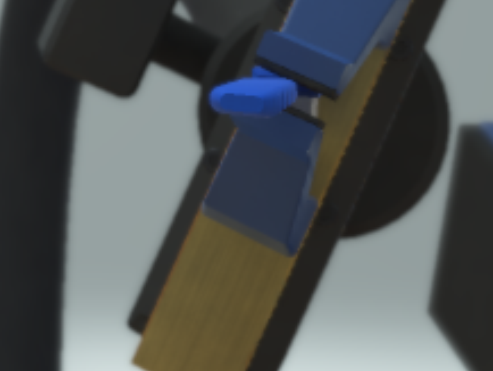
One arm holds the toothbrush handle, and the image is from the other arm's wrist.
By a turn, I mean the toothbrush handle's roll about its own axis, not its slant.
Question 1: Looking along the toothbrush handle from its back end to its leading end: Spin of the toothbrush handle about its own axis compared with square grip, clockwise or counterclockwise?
clockwise
